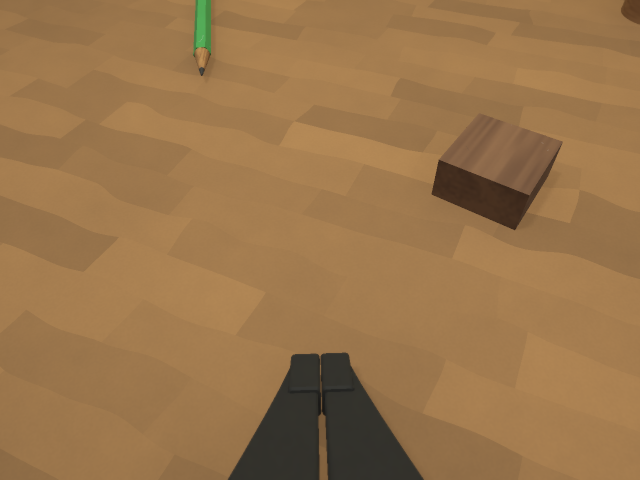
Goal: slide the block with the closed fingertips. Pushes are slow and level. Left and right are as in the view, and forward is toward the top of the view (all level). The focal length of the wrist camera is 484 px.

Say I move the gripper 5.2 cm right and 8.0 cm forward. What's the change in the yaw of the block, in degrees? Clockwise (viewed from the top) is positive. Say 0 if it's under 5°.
31

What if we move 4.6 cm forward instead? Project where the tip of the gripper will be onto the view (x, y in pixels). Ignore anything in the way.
(320, 230)

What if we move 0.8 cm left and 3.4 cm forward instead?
(294, 261)
